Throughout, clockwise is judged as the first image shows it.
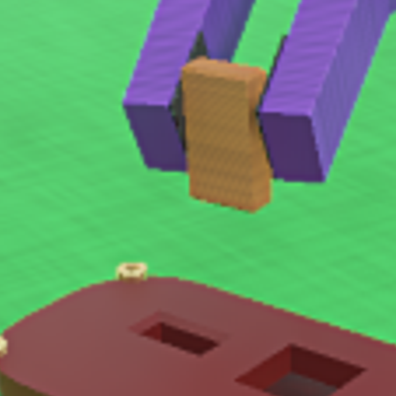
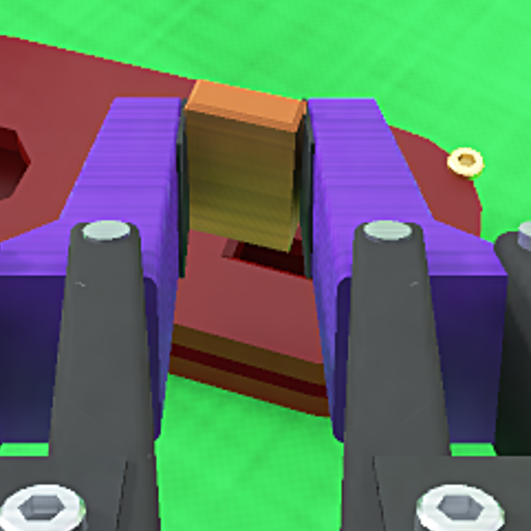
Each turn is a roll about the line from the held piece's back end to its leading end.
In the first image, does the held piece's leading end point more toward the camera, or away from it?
away
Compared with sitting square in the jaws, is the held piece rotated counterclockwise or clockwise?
clockwise
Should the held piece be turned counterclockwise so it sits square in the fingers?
yes
